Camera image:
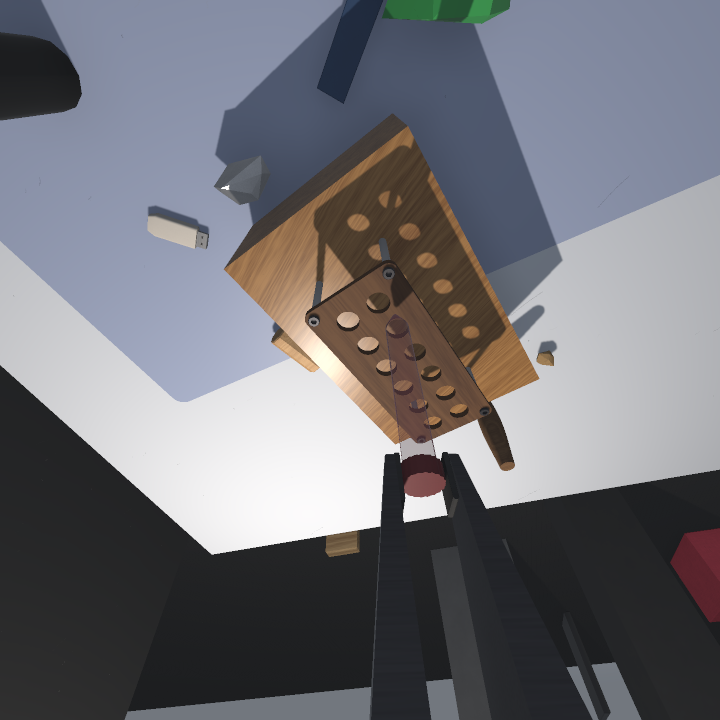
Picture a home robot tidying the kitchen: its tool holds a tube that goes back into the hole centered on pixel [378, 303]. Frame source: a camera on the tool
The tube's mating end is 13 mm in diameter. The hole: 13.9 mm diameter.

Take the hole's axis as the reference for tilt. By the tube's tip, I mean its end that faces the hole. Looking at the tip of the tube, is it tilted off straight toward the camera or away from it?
Toward

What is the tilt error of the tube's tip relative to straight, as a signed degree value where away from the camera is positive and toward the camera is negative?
-3°

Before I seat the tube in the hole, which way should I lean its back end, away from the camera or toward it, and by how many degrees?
Toward the camera, by 3 degrees.

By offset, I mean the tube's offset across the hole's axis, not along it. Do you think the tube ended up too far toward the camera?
No

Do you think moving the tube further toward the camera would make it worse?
No

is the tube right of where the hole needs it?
yes
